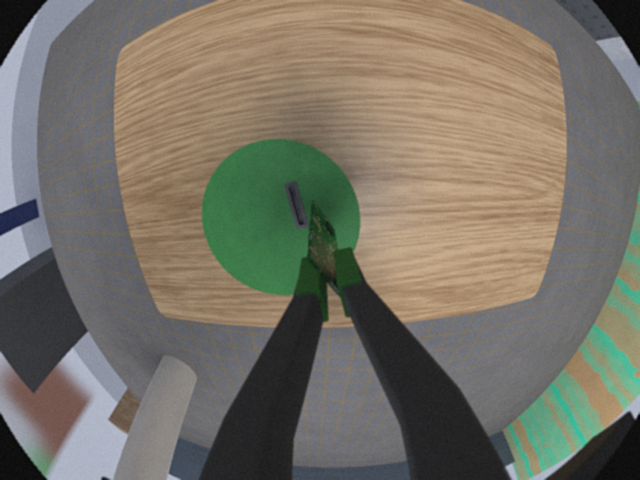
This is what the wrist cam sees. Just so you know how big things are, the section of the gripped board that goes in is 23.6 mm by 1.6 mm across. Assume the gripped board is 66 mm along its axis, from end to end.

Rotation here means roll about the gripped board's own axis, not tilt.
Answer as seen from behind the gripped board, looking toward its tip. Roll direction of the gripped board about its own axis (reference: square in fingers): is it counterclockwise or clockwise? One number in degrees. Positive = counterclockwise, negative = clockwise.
20.2
